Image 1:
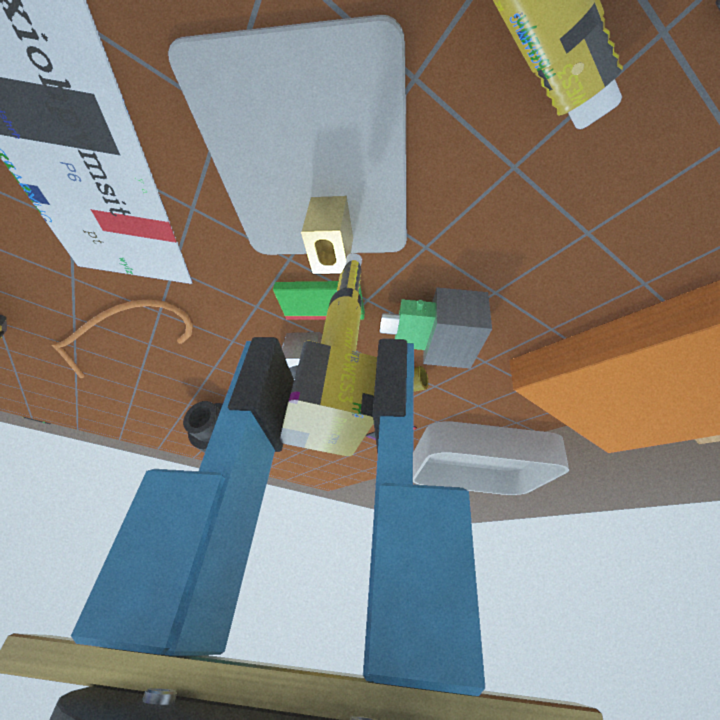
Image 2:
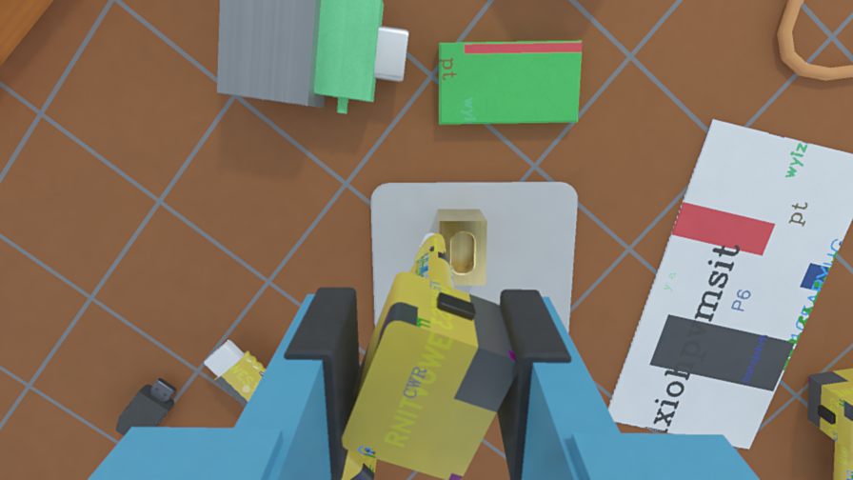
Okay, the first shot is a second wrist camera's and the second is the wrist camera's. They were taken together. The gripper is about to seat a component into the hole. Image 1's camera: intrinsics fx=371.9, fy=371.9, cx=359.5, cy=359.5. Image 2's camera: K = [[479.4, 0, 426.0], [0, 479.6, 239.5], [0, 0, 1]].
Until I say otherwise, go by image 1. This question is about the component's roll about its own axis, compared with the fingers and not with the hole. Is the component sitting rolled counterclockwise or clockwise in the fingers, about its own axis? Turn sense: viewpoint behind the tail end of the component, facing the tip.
clockwise

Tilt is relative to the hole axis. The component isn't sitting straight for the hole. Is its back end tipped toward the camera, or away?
Toward

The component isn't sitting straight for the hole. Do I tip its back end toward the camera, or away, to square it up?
Away

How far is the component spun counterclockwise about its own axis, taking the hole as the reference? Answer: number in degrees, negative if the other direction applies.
-21

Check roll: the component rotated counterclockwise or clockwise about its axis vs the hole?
clockwise

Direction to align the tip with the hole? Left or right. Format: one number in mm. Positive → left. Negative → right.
+11.1
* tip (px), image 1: (352, 265)
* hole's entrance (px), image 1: (325, 253)
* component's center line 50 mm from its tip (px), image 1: (334, 366)
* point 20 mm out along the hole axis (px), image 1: (317, 290)
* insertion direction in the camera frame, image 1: [0.10, -0.84, 0.53]
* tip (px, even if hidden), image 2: (428, 250)
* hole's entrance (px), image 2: (462, 253)
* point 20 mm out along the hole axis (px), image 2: (468, 272)
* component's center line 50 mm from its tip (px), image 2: (427, 335)
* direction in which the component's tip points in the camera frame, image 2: [0.01, -0.33, 0.94]
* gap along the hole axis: 4.7 mm
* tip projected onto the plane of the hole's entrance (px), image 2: (428, 247)
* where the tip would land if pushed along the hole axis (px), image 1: (353, 257)
